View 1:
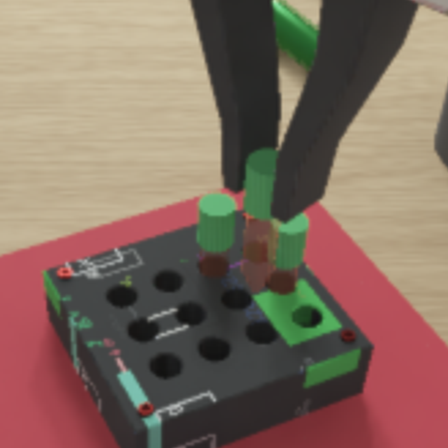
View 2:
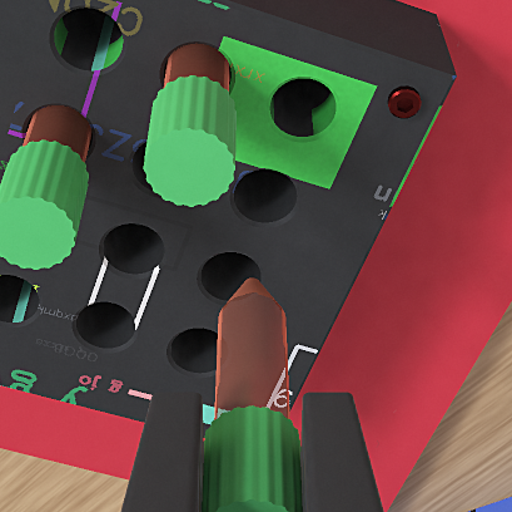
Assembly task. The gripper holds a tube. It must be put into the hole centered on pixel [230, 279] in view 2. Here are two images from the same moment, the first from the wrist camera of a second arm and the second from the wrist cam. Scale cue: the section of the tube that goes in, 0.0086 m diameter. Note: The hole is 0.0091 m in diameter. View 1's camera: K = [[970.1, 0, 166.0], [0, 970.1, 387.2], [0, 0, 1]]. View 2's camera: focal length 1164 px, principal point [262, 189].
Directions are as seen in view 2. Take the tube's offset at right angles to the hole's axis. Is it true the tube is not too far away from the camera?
Yes

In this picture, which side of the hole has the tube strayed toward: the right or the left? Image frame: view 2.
It has strayed toward the right.

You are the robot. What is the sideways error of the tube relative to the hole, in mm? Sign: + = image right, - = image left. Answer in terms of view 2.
+3.0 mm

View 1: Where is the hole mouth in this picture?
[214, 348]

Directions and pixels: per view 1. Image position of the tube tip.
[255, 290]

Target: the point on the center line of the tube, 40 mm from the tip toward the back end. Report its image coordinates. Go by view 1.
[268, 170]

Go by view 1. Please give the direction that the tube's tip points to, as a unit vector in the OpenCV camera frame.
[-0.01, 0.65, 0.76]

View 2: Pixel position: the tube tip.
[252, 284]

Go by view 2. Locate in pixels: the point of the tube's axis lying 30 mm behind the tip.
[252, 448]

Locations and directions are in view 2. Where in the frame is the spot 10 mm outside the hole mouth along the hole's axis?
[229, 321]

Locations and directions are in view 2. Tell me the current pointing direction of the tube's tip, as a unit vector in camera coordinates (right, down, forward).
[-0.01, -0.53, 0.85]

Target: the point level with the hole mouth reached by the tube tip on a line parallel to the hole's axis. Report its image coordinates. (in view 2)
[252, 213]

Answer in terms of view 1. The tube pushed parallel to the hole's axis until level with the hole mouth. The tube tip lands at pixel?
[250, 333]
